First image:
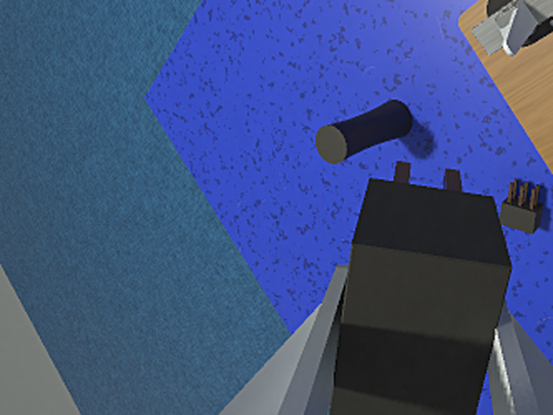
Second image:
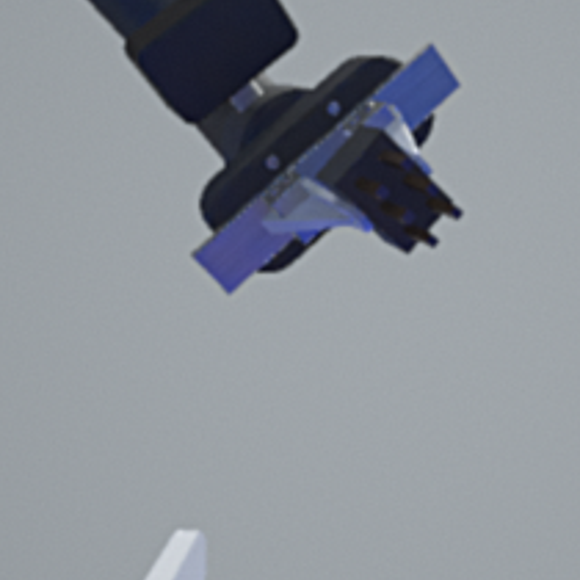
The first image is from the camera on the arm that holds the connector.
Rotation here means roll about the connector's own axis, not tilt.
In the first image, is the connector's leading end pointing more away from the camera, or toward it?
away
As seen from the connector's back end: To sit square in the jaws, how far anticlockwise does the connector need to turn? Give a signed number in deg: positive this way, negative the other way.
7
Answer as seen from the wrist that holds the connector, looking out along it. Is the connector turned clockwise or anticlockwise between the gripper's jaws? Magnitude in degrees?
7° clockwise
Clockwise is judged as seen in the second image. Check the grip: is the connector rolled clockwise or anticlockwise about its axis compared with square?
anticlockwise
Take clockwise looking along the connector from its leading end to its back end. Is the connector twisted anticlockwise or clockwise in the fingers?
anticlockwise
